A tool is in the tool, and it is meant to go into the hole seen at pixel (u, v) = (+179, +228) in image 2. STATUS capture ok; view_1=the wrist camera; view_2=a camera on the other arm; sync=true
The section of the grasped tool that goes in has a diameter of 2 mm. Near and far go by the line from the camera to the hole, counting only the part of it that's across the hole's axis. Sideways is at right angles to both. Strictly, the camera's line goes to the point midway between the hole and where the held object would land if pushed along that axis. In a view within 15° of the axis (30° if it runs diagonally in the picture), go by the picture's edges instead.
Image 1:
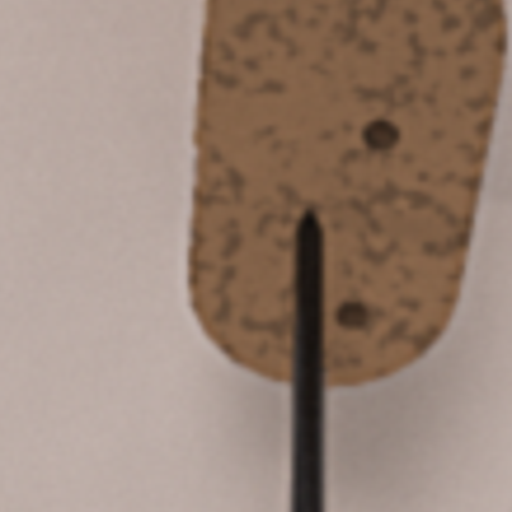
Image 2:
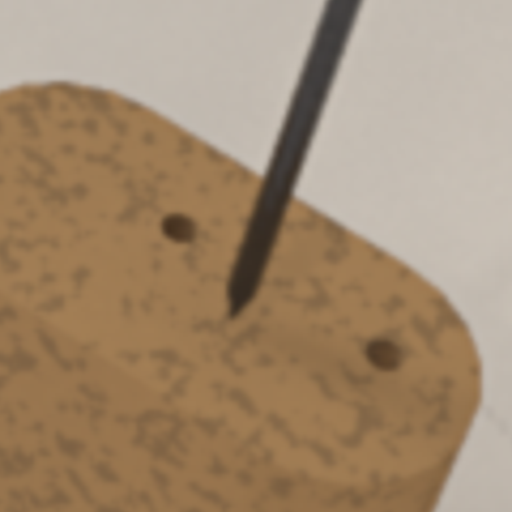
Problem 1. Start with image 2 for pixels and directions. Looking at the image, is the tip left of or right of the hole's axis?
Right

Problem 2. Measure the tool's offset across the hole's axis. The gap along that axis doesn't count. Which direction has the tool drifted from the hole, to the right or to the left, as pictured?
It has drifted to the right.

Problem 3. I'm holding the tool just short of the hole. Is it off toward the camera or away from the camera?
It's off toward the camera.

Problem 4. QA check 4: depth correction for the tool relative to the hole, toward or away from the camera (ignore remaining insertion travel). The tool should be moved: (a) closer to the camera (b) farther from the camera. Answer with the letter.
b
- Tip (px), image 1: [309, 208]
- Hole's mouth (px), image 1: [380, 135]
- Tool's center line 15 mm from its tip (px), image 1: [308, 343]
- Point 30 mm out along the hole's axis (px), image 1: [391, 426]
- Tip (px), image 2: [231, 317]
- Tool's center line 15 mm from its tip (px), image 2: [287, 161]
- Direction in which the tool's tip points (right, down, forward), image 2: [-0.09, 0.70, 0.71]
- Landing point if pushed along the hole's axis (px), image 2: [230, 319]
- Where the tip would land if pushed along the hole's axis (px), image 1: [309, 206]
